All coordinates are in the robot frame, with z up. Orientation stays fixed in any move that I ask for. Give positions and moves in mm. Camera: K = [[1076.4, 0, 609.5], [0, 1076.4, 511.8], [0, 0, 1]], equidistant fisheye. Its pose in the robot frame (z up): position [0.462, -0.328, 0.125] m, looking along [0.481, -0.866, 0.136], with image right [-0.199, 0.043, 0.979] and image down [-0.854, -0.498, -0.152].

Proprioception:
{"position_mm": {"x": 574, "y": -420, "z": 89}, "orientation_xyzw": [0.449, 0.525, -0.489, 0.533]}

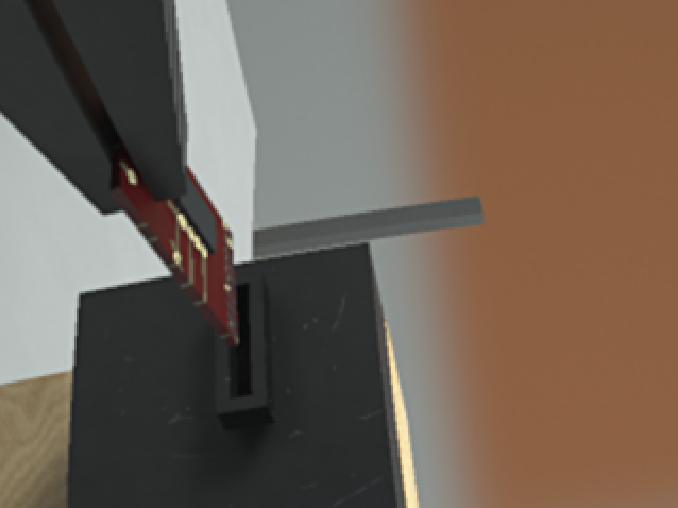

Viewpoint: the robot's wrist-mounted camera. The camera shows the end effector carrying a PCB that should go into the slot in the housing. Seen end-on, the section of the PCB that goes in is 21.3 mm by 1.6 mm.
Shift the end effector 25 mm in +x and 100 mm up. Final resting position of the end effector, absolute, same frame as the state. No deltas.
{"x": 599, "y": -420, "z": 189}
